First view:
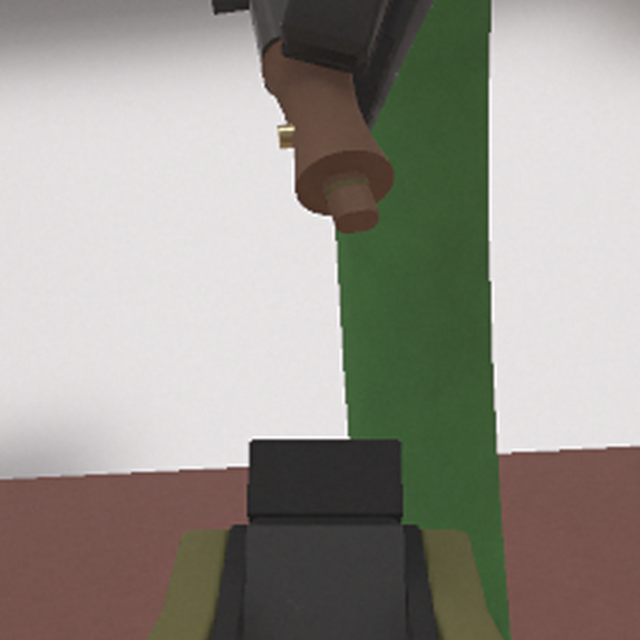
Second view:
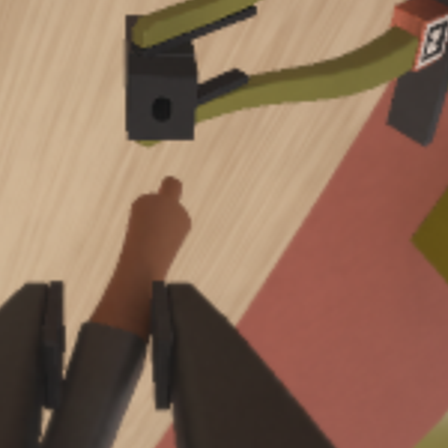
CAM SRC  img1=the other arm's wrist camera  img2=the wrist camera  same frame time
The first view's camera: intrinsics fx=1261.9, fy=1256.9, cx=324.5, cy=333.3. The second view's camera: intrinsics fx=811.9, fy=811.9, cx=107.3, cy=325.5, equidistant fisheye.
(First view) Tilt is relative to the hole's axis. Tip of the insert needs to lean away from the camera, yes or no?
Yes
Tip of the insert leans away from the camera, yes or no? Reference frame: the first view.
No
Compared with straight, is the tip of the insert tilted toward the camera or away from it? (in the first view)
The tip is tilted 19° toward the camera.
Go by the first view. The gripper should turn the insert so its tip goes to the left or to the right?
So the tip goes to the left.
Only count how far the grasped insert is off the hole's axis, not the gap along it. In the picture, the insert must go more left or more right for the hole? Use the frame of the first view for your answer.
More left
